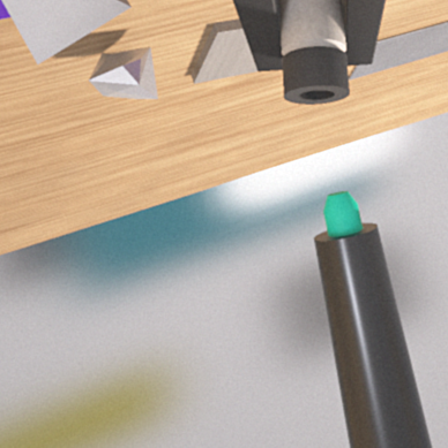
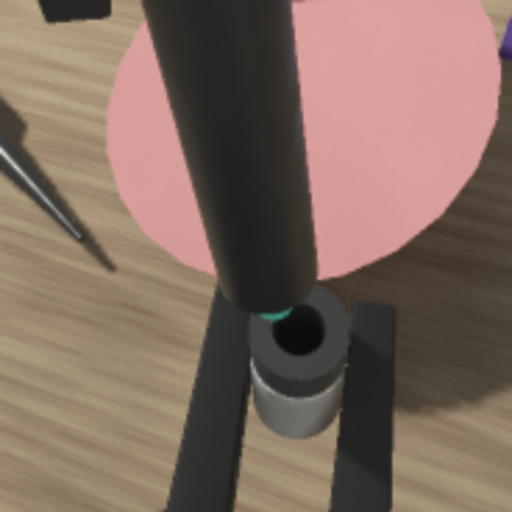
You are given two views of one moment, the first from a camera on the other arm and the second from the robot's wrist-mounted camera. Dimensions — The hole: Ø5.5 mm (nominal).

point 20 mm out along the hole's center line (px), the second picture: [301, 257]
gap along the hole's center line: 15.9 mm
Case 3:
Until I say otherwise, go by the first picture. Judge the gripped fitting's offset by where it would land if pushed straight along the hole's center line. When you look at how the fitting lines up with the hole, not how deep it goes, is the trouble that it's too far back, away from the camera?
No
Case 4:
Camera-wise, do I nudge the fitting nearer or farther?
farther
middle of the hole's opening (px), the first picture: [316, 95]
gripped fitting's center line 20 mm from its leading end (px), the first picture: [367, 336]
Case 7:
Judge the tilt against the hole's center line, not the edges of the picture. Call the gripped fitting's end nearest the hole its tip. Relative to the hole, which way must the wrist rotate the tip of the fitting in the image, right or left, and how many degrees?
Right, 8 degrees
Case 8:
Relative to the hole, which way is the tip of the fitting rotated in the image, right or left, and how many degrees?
Left, 8 degrees
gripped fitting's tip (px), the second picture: [274, 306]
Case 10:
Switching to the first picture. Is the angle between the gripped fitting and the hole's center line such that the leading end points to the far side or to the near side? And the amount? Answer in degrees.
14 degrees to the near side
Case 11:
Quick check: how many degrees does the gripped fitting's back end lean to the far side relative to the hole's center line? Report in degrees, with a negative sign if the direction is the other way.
14
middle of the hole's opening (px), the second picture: [299, 329]
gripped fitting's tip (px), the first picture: [337, 193]
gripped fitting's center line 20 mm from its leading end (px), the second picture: [249, 170]
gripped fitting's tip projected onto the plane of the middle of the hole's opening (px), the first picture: [329, 88]
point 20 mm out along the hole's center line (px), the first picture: [325, 225]
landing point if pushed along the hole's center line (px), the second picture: [275, 359]
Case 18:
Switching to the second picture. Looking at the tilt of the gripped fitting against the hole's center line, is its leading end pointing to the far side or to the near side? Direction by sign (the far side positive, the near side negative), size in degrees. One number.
-15
